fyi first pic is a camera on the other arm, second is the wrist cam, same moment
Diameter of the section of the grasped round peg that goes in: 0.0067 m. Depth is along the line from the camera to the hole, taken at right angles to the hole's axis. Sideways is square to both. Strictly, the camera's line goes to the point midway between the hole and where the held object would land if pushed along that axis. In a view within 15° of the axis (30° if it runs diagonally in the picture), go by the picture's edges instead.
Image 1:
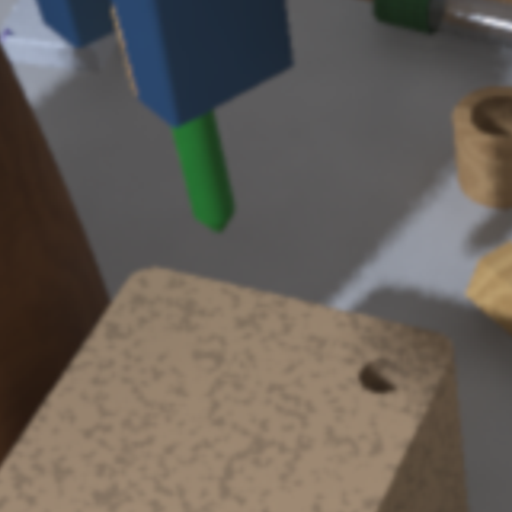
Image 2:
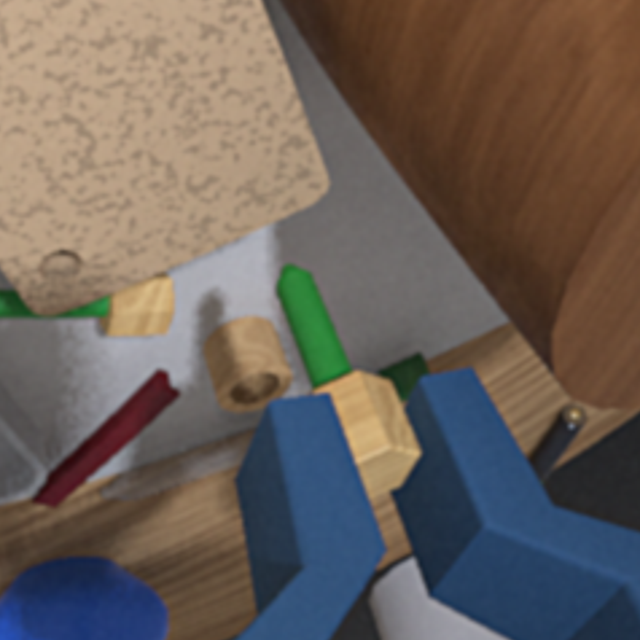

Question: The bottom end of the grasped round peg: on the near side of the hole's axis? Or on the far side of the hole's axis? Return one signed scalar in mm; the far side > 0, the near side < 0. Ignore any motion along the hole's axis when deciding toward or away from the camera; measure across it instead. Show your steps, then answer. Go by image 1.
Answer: Image 1: tip at [218, 228], hole at [382, 375]
Image 2: tip at [287, 267], hole at [60, 265]
Let g be the gap along the axis, d the offset away from image 1's camera, and s the offset to the right in image 1
s ≈ -20.3 mm
In image 1 it looks 26.2 mm out along the axis: 0.69 g + 0.73 d + 0.04 s = 26.2
In image 2 it looks 37.4 mm across the axis (right is positive): 0.72 d - 0.69 s = 37.4
Solving: g = 4.8 mm, d = 32.5 mm
Answer: 32.5
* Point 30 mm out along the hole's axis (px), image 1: [360, 226]
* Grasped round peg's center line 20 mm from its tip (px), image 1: [194, 127]
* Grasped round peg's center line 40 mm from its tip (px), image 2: [362, 457]
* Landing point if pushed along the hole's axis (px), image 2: [278, 246]
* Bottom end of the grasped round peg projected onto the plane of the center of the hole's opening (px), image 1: [224, 253]
